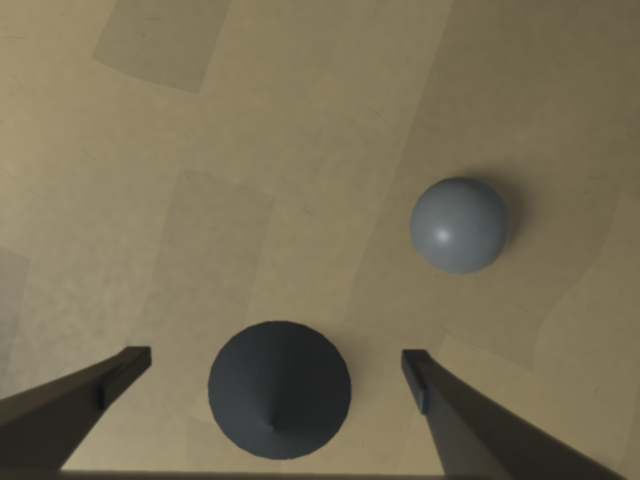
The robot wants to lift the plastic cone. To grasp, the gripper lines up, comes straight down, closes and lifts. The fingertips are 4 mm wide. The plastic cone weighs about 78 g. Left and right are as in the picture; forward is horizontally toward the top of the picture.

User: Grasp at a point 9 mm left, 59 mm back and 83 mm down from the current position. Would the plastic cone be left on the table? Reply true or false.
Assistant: true
